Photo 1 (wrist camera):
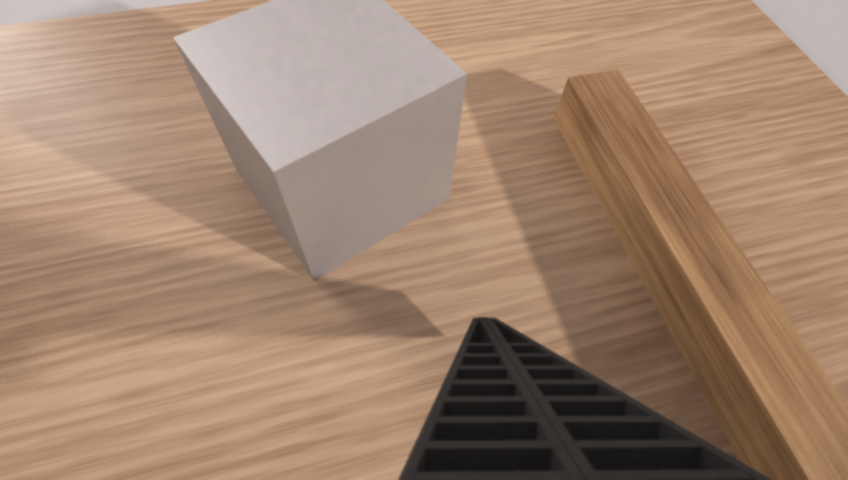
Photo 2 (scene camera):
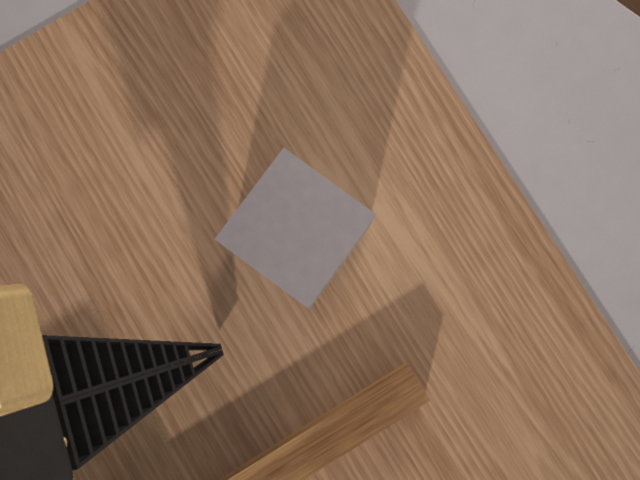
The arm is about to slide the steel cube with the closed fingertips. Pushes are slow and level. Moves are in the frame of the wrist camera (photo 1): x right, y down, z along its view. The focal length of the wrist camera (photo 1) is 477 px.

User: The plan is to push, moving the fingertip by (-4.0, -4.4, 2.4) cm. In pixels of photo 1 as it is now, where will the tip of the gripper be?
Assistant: (361, 196)

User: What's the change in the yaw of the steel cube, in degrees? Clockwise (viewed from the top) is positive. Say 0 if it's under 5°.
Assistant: 0

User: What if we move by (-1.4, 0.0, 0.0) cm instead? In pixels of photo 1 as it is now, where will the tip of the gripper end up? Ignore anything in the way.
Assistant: (438, 334)

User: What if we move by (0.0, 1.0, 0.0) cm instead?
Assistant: (483, 368)

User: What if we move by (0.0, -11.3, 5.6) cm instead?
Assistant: (466, 39)

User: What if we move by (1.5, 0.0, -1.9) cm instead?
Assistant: (548, 349)

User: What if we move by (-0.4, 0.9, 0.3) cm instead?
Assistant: (470, 361)
